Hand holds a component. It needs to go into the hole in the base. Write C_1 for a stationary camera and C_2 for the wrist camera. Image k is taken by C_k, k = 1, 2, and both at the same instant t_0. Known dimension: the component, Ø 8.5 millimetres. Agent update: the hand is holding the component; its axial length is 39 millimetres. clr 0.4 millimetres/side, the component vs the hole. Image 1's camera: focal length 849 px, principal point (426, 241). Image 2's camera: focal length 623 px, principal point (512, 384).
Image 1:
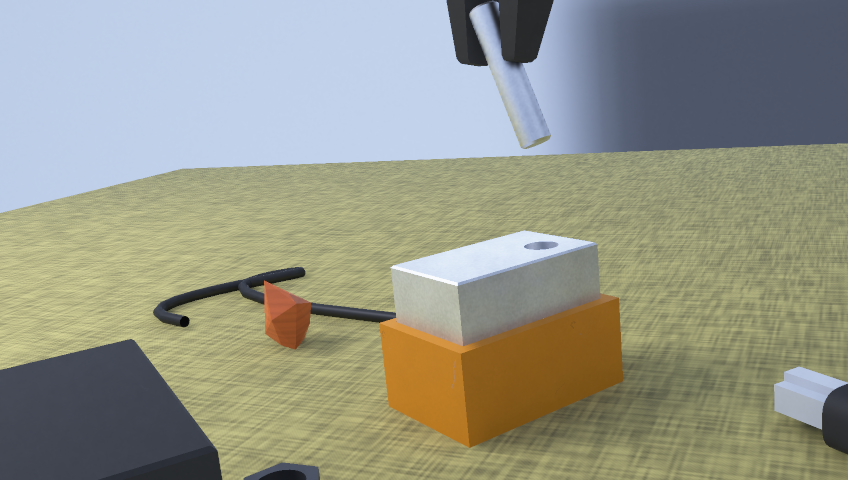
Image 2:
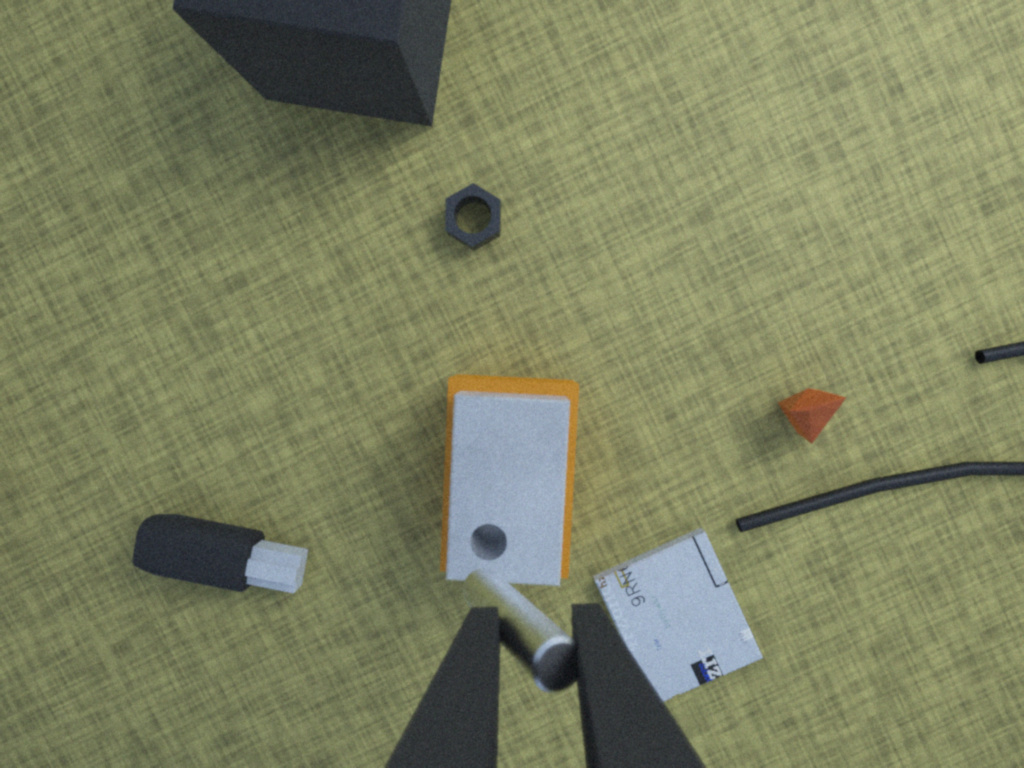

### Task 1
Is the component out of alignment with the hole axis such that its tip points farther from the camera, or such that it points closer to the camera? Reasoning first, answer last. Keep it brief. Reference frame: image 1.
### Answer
If it were straight, the component would be seen about 83° from end-on
It's seen about 96° from end-on
Its back end leans 96 - 83 = 13° farther from the camera, so its tip points closer to the camera
Final answer: closer
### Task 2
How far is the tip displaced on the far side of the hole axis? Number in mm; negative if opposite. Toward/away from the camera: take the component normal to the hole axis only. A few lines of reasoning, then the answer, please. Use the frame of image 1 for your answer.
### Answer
Image 1: tip at (536, 143), hole at (541, 245)
Image 2: tip at (481, 587), hole at (488, 542)
Let g be the gap along the axis, d the offset away from image 1's camera, and s the offset to the right in image 1
s ≈ 0.7 mm
In image 1 it looks 26.7 mm out along the axis: 0.97 g + 0.24 d = 26.7
In image 2 it looks 0.1 mm across the axis (right is positive): 0.82 d - 0.57 s = 0.1
Solving: g = 27.4 mm, d = 0.6 mm
Final answer: 0.6
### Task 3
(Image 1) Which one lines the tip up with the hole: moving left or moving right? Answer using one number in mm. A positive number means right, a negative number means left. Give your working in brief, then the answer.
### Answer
Tip at (536, 143), hole at (541, 245)
Gap along the axis ≈ 27.3 mm
Pushed straight in, it lands at (543, 244)
Its miss has a component of 2.6 px right
Scale that way ≈ 3.75 px/mm
Offset = 2.6 / 3.75 = 0.7 mm
Final answer: -0.7
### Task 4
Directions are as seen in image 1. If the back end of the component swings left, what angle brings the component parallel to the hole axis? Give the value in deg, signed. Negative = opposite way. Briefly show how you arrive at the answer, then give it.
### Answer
Tip at (536, 143)
30 mm back along its center line: (495, 38)
If it were straight, that would be at (528, 26)
The difference has a component of 34.5 px left
At about 3.89 px/mm, that's 34.5 / 3.89 = 8.9 mm
Its back end leans asin(8.9 / 30) = 17° that way, so its tip points right
Final answer: -17
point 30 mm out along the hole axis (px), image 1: (533, 133)
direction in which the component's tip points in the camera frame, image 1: [0.36, 0.93, -0.05]
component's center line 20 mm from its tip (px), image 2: (515, 621)
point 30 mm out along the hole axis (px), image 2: (480, 587)
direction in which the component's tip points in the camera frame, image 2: [-0.35, 0.00, 0.94]
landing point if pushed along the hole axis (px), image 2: (488, 545)
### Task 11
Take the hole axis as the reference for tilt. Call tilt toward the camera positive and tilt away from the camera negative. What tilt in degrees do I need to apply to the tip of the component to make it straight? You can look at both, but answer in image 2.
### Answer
+7°
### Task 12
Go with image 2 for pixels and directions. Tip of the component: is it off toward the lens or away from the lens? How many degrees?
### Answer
Away from the lens, 7°
